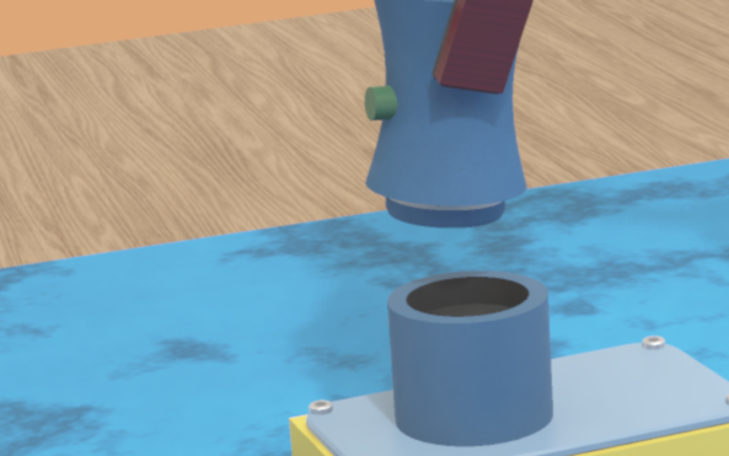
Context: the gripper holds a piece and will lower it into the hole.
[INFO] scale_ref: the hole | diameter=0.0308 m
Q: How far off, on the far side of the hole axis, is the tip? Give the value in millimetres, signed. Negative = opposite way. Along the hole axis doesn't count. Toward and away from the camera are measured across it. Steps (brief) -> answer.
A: Tip at (444, 212), hole at (467, 296)
Gap along the axis ≈ 17.6 mm
Pushed straight in, it lands at (448, 278)
Its miss has a component of 18.6 px away from the camera
Scale that way ≈ 1.27 px/mm
Offset = 18.6 / 1.27 = 14.6 mm
Answer: 14.6
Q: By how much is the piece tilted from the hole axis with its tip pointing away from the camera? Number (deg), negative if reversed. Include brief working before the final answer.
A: Tip at (444, 212)
50 mm back along its center line: (451, 16)
If it were straight, that would be at (433, 17)
The difference has a component of 0.9 px away from the camera
At about 0.88 px/mm, that's 0.9 / 0.88 = 1.0 mm
Its top leans asin(1.0 / 50) = 1° that way, so its tip points toward the camera
Answer: -1
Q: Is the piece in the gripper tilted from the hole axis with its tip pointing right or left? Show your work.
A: Tip at (444, 212)
50 mm back along its center line: (451, 16)
If it were straight, that would be at (433, 17)
The difference has a component of 18.4 px right
At about 4.08 px/mm, that's 18.4 / 4.08 = 4.5 mm
Its top leans asin(4.5 / 50) = 5° that way, so its tip points left
Answer: left
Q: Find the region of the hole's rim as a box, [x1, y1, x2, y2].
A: [405, 276, 529, 316]
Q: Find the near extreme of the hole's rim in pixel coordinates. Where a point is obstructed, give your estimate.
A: (468, 316)
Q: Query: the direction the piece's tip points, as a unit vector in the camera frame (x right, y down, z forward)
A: [-0.02, 0.94, 0.33]
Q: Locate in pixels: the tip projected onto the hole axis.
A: (463, 228)
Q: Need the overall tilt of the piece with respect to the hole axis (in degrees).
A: 5 degrees
